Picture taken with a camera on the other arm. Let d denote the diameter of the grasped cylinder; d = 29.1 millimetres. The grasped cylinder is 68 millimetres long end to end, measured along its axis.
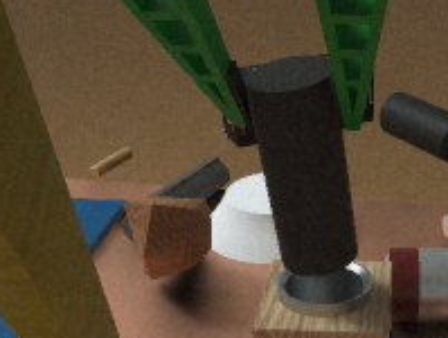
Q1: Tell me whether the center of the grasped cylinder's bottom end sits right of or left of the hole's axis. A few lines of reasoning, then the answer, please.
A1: Tip at (319, 254), hole at (324, 279)
Gap along the axis ≈ 11.2 mm
Pushed straight in, it lands at (320, 280)
Its miss has a component of 3.7 px left
Scale that way ≈ 2.59 px/mm
Offset = 3.7 / 2.59 = 1.4 mm
Answer: left
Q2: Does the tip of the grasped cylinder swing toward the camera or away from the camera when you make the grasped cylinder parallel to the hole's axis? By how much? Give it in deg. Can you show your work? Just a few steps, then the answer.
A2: If it were straight, the grasped cylinder would be seen about 62° from end-on
It's seen about 58° from end-on
Its tail end leans 62 - 58 = 4° toward the camera, so its tip points away from the camera
Answer: toward, 4°
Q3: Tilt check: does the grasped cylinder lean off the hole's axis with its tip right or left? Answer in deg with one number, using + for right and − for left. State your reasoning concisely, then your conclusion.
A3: Tip at (319, 254)
50 mm back along its center line: (298, 127)
If it were straight, that would be at (315, 121)
The difference has a component of 17.6 px left
At about 2.98 px/mm, that's 17.6 / 2.98 = 5.9 mm
Its tail end leans asin(5.9 / 50) = 7° that way, so its tip points right
Answer: 7
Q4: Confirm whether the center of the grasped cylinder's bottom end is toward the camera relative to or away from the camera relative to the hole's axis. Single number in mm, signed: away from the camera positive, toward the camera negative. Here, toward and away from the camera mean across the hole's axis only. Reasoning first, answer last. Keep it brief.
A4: Tip at (319, 254), hole at (324, 279)
Gap along the axis ≈ 11.2 mm
Pushed straight in, it lands at (320, 280)
Its miss has a component of 0.1 px toward the camera
Scale that way ≈ 1.31 px/mm
Offset = 0.1 / 1.31 = 0.1 mm
Answer: -0.1
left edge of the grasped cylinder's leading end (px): (281, 259)
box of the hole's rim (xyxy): [284, 260, 364, 300]
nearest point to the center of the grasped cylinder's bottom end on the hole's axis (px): (323, 254)
